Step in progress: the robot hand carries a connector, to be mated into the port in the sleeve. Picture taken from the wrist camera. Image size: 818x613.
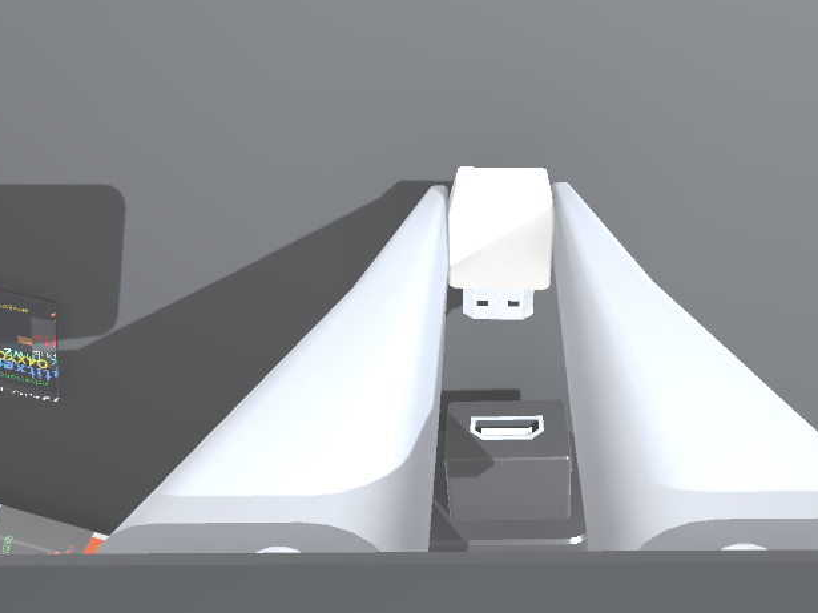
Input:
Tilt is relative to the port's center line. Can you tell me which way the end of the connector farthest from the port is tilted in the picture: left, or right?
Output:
Right
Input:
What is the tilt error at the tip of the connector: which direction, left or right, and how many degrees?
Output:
Left, 3°
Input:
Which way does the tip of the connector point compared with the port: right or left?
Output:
Left
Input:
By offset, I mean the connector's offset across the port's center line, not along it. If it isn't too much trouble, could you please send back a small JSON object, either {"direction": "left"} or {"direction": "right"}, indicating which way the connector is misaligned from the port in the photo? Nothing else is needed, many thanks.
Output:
{"direction": "left"}
